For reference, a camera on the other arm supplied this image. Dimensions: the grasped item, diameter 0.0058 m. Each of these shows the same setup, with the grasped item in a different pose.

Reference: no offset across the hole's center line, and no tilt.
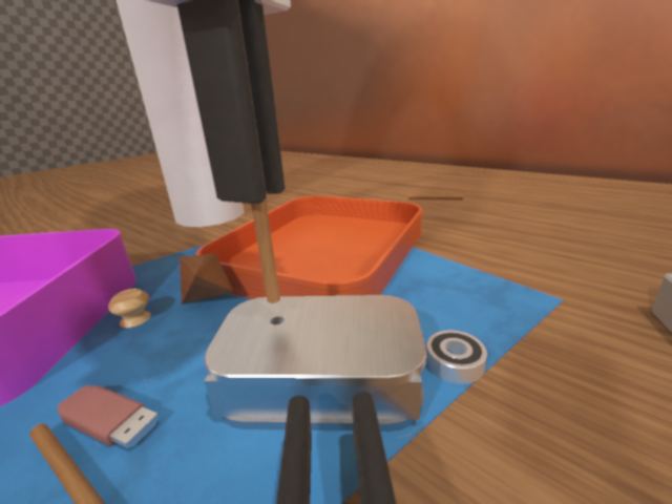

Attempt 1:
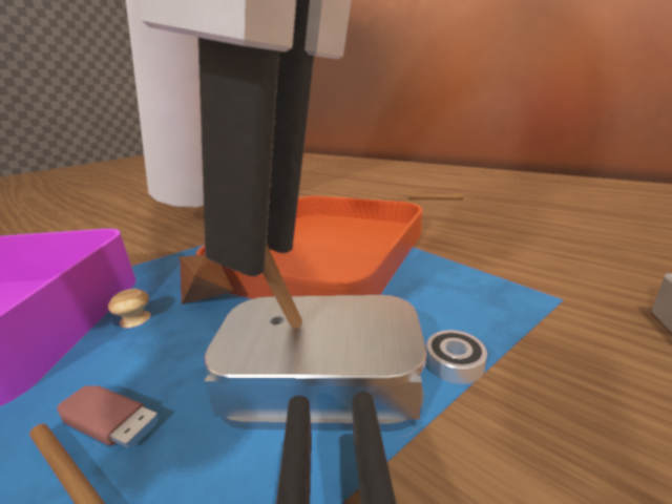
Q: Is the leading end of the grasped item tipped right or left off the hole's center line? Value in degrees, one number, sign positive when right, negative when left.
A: 11
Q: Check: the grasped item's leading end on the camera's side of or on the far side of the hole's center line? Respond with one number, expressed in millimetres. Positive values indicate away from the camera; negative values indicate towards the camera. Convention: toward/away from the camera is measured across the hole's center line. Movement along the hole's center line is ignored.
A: -6
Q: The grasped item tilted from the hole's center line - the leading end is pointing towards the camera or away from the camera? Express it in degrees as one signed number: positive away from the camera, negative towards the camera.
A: 21
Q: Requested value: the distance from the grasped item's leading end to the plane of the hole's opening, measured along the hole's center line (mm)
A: 1 mm

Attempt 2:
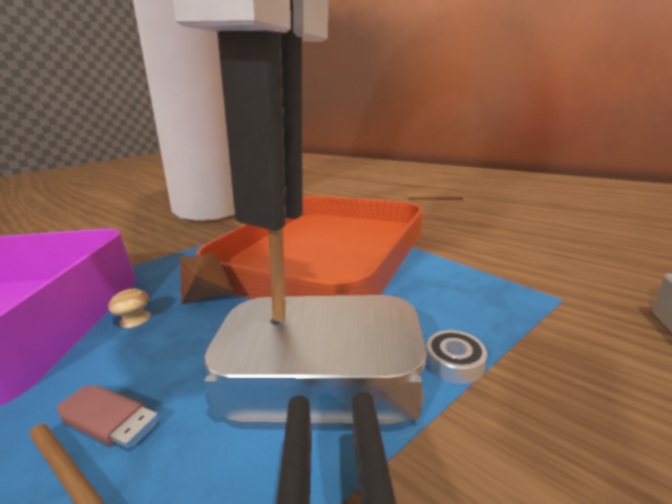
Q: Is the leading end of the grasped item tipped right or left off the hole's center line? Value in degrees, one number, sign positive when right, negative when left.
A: -5
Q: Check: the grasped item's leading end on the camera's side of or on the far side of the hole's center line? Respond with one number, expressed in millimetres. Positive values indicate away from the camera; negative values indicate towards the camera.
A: -1
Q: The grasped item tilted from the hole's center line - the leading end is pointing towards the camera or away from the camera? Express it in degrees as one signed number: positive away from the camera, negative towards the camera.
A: 4
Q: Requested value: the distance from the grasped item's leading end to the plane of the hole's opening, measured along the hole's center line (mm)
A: 2 mm

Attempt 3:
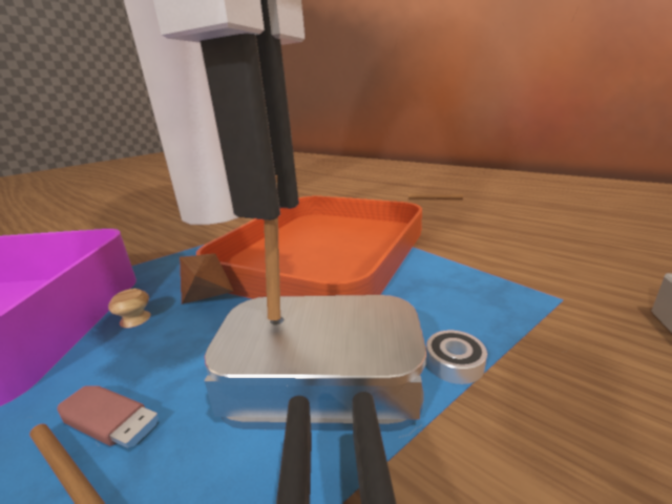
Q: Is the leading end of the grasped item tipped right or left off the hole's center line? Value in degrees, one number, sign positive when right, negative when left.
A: -7
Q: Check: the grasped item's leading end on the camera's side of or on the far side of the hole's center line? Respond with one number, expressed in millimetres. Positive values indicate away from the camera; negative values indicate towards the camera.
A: -2
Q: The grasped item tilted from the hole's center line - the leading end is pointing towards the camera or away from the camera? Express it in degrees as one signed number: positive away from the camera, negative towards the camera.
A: -9
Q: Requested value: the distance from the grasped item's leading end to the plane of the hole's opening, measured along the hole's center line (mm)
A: 3 mm

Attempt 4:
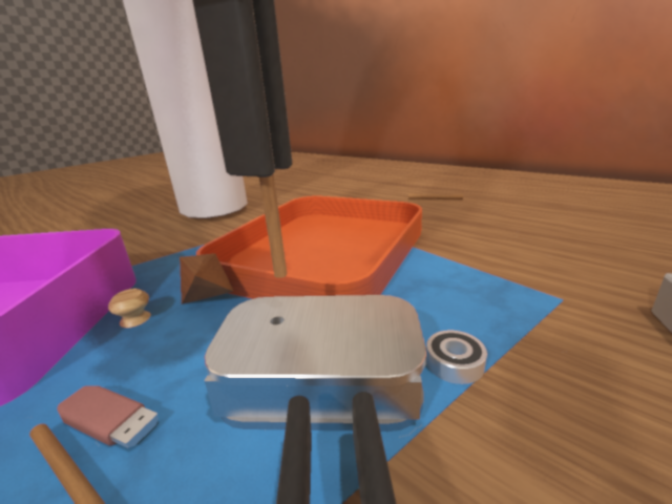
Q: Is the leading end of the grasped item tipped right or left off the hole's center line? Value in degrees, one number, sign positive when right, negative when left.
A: 0
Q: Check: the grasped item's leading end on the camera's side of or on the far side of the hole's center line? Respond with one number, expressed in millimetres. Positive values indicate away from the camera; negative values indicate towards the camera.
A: 7
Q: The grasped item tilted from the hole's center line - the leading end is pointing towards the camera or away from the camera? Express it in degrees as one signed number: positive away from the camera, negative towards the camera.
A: 1
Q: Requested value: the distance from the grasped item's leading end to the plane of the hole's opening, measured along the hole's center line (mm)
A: 19 mm

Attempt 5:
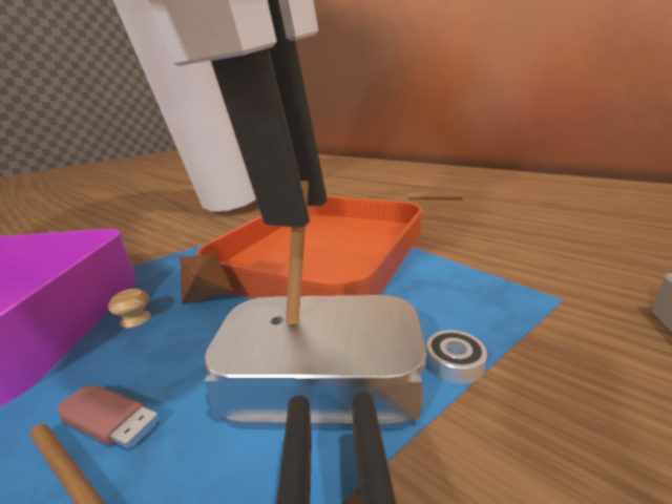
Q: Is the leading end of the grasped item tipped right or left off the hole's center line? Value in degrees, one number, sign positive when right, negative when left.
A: -11
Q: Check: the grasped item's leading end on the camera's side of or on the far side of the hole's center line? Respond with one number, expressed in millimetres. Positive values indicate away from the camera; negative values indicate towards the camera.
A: -4
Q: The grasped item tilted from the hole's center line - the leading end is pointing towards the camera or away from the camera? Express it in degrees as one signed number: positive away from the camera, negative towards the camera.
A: -11
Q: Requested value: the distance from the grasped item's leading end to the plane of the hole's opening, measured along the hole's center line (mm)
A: 1 mm

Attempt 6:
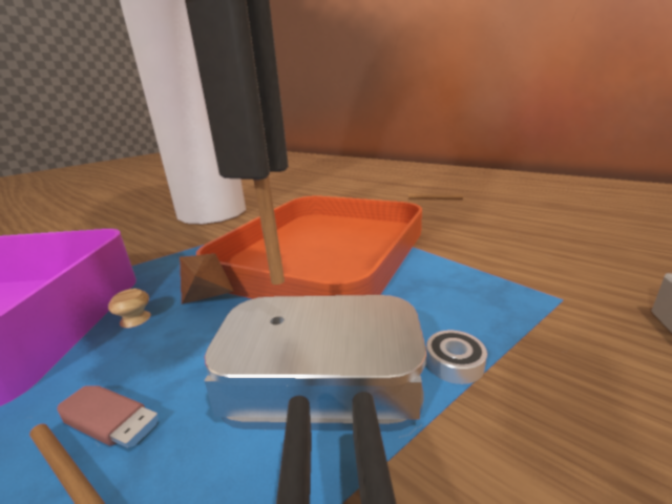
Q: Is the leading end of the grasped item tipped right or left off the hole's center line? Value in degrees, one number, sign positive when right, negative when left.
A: 1
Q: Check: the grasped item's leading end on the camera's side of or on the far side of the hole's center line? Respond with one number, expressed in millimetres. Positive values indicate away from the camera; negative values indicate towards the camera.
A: 1
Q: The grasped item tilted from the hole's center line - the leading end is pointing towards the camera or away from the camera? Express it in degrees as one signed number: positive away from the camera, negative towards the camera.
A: 0
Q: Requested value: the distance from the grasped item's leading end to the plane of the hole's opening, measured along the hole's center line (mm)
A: 19 mm

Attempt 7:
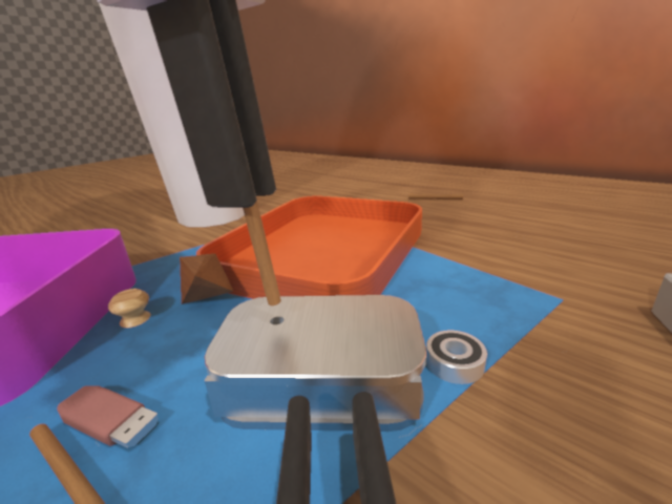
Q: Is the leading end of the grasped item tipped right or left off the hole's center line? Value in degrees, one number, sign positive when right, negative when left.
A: 4
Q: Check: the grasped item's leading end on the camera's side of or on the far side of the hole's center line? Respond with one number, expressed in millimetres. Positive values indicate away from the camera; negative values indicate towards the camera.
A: -2
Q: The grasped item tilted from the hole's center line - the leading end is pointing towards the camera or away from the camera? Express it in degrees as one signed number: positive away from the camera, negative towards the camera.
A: 1
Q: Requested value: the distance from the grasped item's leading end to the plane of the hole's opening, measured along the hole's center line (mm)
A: 11 mm
